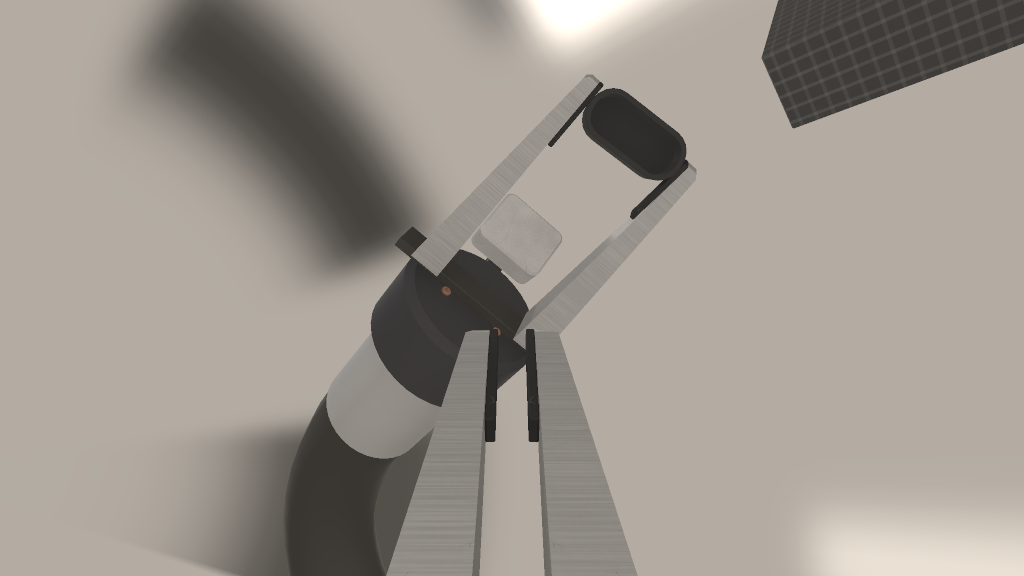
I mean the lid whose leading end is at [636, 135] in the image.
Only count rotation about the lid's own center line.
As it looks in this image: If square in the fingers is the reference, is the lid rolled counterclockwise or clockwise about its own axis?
counterclockwise
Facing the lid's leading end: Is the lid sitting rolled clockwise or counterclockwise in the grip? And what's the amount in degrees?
counterclockwise, 4.3 degrees
